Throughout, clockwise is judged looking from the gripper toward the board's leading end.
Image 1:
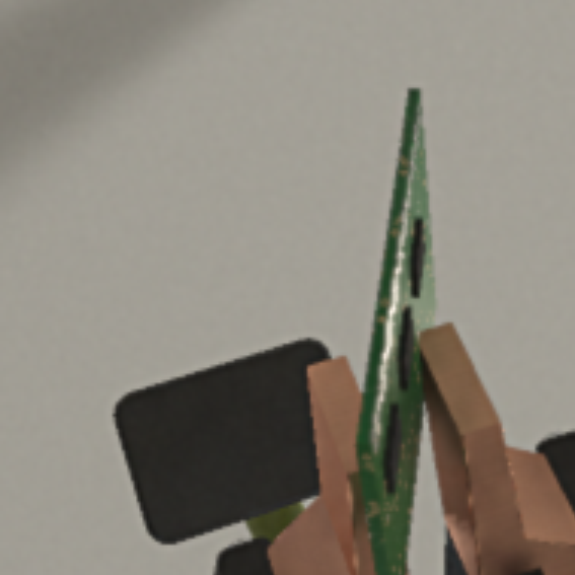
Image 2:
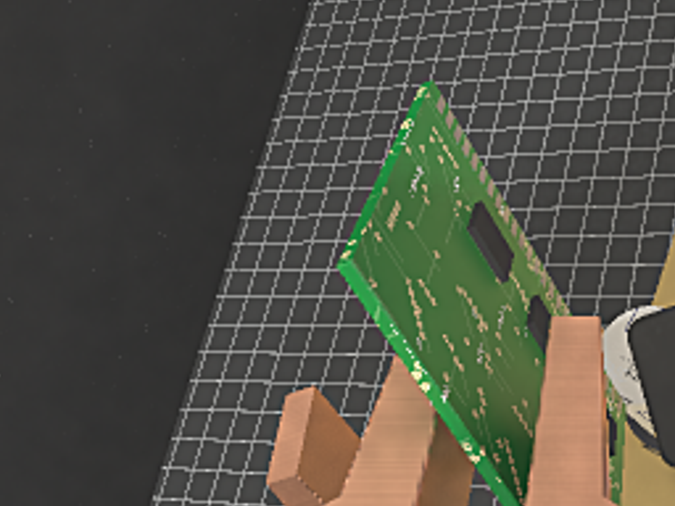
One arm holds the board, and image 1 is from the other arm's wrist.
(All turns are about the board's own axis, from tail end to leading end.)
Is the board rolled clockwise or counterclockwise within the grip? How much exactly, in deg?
24° counterclockwise
